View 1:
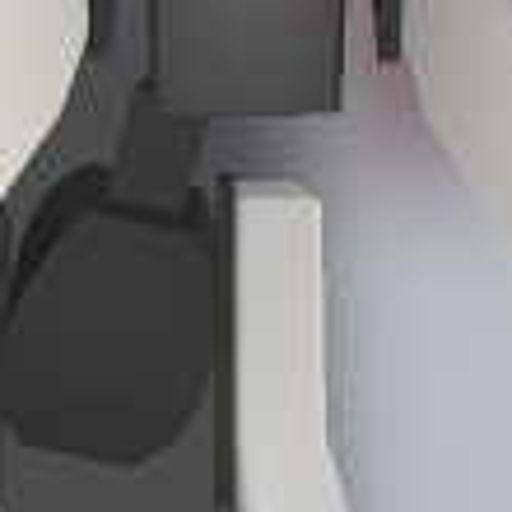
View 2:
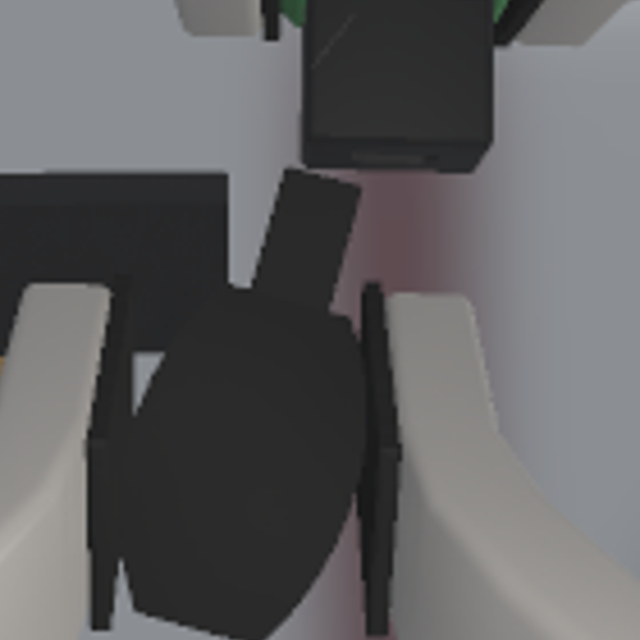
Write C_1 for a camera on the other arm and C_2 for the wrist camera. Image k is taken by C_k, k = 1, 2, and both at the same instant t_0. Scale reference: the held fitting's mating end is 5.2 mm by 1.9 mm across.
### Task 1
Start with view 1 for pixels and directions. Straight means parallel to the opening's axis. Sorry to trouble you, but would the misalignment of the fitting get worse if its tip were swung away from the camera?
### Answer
Yes

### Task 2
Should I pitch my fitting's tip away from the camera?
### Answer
No.

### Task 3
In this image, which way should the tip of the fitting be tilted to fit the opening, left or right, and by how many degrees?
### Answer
Left, 14 degrees

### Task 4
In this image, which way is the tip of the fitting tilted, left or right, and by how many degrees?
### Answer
Right, 14 degrees

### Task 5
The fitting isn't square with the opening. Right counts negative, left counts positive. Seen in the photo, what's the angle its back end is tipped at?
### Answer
14°

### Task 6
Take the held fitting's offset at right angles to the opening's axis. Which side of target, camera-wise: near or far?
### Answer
Far.

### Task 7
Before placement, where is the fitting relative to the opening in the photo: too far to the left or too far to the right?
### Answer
It's too far to the left.

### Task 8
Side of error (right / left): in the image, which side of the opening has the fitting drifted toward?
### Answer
Left
